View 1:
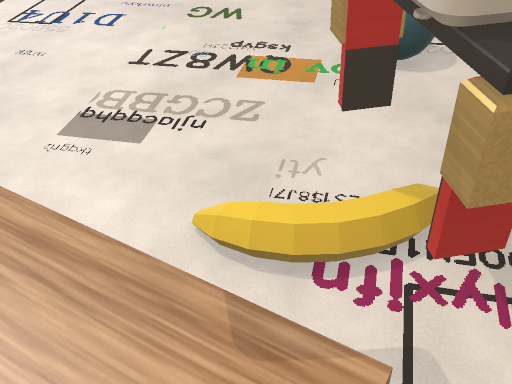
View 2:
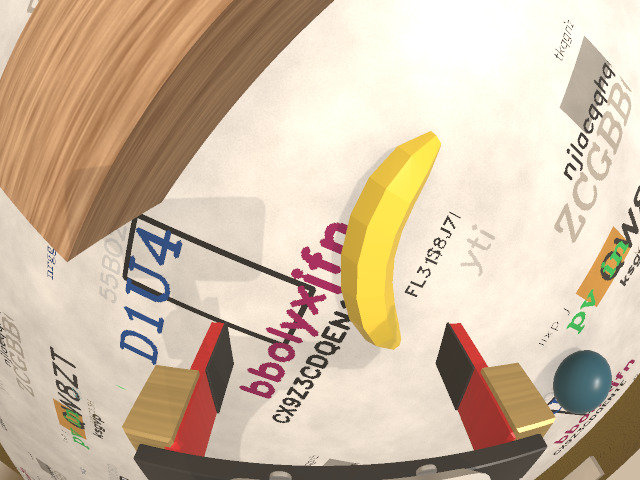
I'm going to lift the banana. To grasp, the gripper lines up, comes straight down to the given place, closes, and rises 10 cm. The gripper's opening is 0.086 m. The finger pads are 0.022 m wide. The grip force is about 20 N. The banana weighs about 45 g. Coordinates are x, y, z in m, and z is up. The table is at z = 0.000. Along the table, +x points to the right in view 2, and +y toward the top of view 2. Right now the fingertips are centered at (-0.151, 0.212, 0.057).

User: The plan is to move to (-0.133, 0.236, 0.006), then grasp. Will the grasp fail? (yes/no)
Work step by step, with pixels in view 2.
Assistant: Open fingertips: (283, 242) and (446, 245)
Their height above the table: 0.006 m
Way in: clear.
The fingers overlap it by 0.018 m from their tips.
Width at the pads: 0.029 m
Once gripped, the pads press on it head-on.
Weight: about 45 g
Center of mass: (380, 255), 0.006 m horizontally from the middle of where it's gripped
The pads can hold that.
Answer: no

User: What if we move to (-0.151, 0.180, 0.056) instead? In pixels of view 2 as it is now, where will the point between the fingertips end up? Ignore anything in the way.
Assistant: (335, 398)

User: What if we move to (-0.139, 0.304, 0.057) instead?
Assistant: (385, 97)
